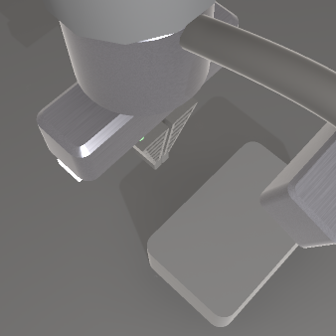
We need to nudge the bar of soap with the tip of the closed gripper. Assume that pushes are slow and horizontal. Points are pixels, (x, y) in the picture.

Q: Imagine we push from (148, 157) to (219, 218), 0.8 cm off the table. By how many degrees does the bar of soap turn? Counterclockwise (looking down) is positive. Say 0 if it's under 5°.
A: 0
